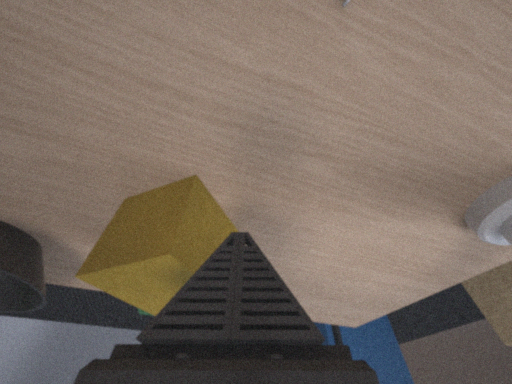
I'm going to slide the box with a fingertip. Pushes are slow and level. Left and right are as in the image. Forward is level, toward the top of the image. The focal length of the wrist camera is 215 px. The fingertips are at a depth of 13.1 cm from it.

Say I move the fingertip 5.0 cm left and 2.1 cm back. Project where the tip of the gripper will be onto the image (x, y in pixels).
(168, 254)

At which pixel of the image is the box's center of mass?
(176, 249)

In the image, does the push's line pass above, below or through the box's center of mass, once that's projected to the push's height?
Above it

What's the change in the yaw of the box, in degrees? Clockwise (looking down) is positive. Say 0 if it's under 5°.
-19
